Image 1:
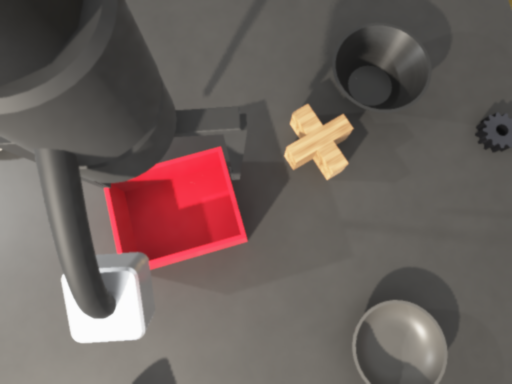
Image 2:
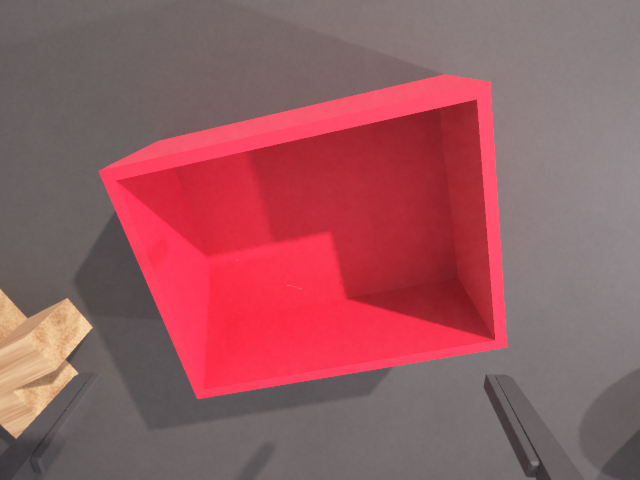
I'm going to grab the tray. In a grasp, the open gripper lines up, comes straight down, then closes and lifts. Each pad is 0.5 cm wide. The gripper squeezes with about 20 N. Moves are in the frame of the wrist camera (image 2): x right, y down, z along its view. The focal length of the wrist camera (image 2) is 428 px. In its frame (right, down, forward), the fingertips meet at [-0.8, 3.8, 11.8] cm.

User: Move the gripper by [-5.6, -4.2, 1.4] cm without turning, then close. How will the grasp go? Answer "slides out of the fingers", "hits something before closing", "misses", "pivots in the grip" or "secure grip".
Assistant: misses
